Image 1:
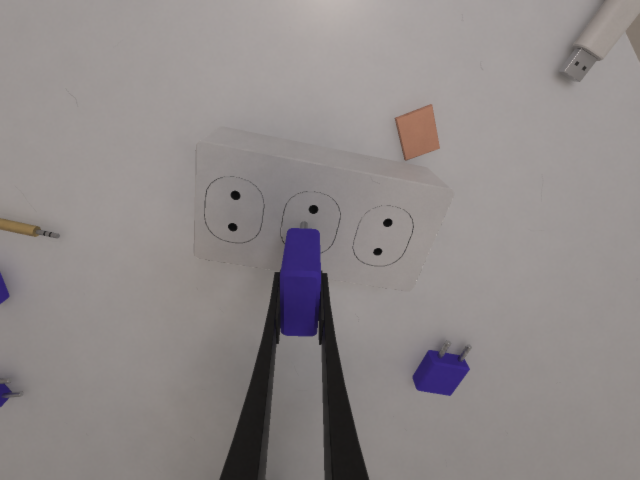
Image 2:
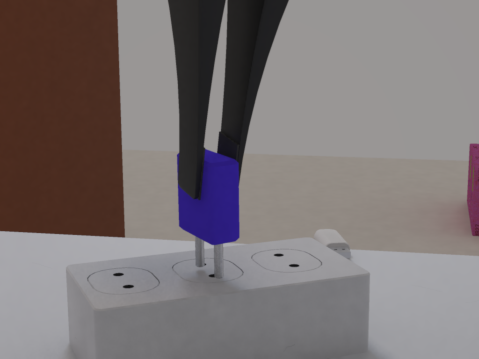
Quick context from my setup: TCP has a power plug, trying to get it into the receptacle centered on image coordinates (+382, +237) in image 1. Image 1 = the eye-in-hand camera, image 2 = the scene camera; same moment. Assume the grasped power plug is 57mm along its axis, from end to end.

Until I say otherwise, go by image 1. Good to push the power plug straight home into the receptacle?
Not yet. Twist the power plug 9° clockwise, as seen from its back end. Shift the power plug 44 mm right and 10 mm to the far side. Then slide it straight in.
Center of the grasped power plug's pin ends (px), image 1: (303, 239)
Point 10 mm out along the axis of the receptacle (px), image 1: (386, 246)
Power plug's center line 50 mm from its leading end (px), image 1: (300, 297)
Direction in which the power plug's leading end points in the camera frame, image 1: [0.01, -0.50, 0.87]
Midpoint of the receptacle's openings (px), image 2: (286, 260)
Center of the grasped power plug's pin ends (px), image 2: (209, 271)
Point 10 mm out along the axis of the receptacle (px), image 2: (286, 241)
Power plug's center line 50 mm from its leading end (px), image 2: (207, 169)
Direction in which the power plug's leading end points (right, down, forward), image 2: [0.01, 0.97, 0.23]
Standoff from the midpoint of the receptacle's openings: 2 mm
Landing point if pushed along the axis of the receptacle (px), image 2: (209, 275)
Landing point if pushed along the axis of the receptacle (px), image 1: (303, 237)
